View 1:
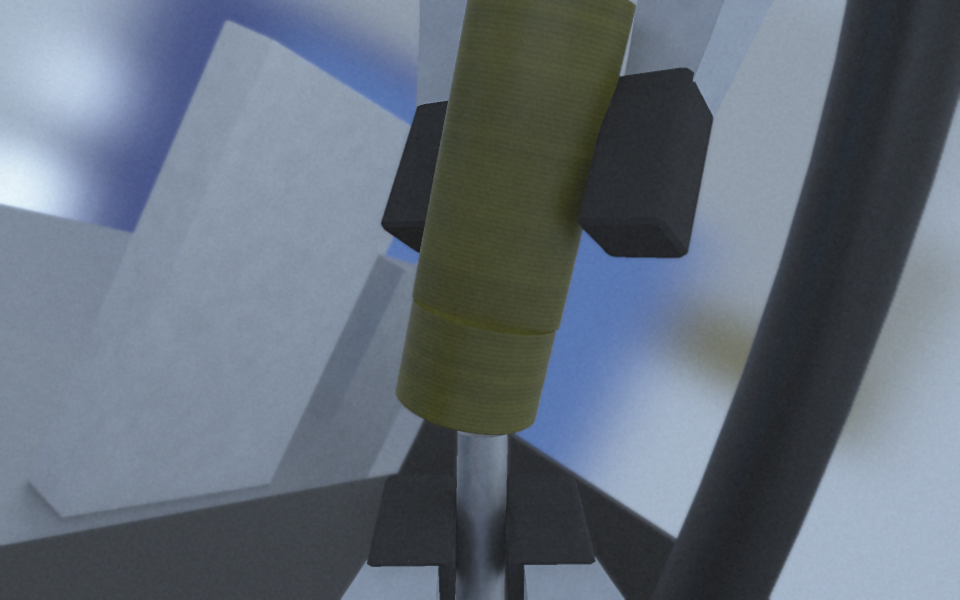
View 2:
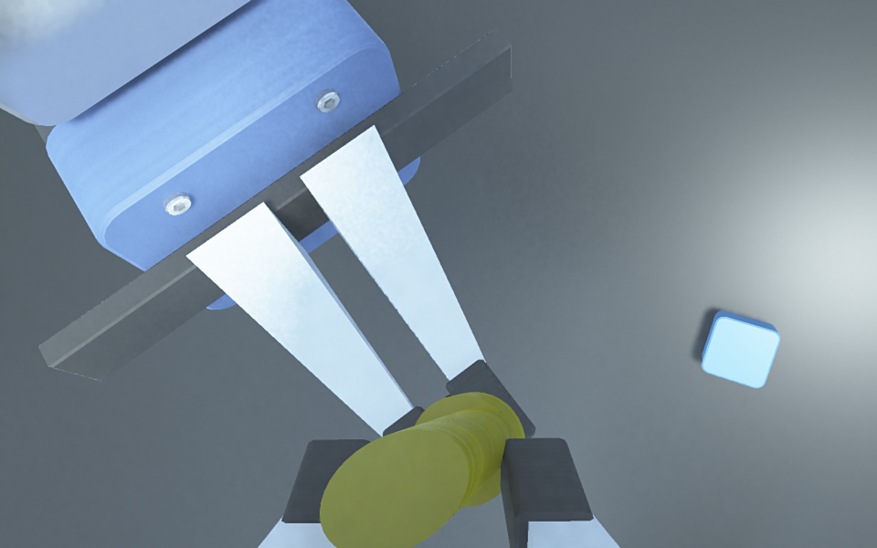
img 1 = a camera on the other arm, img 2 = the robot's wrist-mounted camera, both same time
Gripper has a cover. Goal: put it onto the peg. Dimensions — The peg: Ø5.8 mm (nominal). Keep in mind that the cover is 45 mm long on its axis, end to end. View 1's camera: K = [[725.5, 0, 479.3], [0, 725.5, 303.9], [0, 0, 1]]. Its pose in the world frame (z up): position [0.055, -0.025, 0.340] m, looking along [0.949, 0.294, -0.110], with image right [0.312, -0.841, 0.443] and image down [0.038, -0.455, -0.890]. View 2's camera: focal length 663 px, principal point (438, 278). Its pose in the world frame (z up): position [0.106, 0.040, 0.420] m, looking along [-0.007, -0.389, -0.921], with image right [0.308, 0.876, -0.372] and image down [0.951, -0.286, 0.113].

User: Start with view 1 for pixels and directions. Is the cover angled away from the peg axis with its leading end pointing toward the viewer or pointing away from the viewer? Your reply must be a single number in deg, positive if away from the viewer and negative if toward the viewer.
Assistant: 9

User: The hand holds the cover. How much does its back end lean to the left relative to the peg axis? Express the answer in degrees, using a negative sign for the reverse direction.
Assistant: -11

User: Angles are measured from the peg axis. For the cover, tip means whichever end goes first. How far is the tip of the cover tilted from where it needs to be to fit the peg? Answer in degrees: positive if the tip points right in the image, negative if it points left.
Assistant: -11°

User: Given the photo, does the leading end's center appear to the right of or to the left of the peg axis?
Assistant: Left

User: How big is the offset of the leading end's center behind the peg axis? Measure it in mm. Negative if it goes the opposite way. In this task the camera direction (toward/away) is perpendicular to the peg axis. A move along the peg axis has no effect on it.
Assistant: -1.1

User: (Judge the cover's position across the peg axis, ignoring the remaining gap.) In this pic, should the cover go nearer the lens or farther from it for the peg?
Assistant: Farther
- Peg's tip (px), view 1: (482, 431)
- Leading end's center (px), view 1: (465, 404)
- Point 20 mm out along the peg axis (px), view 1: (485, 258)
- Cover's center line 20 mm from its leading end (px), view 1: (501, 233)
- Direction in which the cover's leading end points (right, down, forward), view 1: [-0.20, 0.95, 0.22]
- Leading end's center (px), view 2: (476, 441)
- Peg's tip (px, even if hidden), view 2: (469, 451)
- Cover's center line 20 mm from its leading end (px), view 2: (448, 458)
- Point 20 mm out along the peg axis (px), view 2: (476, 473)
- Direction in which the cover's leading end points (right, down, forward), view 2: [0.24, 0.12, 0.96]
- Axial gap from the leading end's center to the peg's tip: 3.3 mm
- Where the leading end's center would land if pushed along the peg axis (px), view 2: (475, 439)
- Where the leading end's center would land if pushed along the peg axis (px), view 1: (464, 433)
